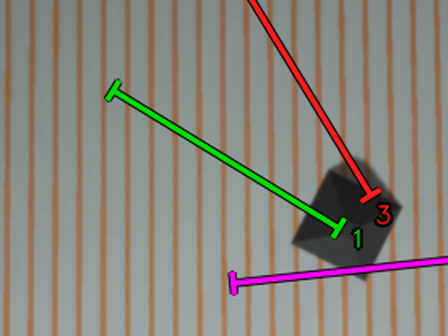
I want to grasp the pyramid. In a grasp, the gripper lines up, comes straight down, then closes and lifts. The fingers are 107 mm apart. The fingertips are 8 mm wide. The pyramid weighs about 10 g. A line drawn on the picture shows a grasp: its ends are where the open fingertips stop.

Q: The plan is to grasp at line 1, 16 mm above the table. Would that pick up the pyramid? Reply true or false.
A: false
